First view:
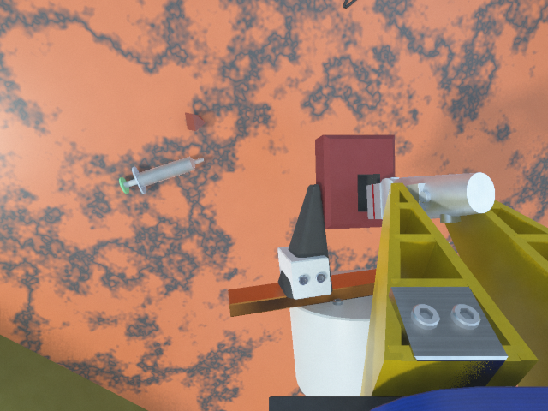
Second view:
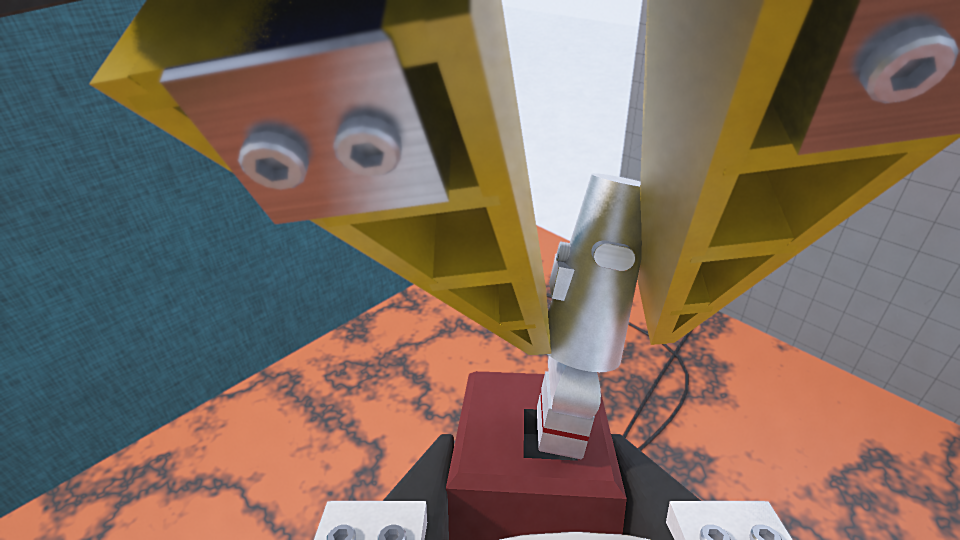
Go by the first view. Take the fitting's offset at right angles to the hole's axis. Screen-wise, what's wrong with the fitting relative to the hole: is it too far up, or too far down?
It's too far down on the screen.
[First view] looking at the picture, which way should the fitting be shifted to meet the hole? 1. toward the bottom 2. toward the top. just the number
2
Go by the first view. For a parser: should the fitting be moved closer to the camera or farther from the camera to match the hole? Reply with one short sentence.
It should be moved closer to the camera.
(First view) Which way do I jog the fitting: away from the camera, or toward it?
toward
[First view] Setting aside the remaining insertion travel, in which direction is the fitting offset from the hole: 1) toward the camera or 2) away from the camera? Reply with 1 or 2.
2
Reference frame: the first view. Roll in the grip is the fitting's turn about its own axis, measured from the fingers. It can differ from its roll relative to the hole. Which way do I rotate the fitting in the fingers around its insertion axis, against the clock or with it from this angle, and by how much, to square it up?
With the clock, 2°
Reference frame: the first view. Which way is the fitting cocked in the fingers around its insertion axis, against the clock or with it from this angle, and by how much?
Against the clock, 2°
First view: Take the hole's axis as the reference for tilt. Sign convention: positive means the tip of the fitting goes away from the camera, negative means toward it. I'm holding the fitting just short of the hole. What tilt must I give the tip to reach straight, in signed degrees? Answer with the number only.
10
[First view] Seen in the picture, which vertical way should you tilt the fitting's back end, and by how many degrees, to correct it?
Down, 3°
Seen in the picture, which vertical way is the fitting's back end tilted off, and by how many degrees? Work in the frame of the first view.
Up, 3°
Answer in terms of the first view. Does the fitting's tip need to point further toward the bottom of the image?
No
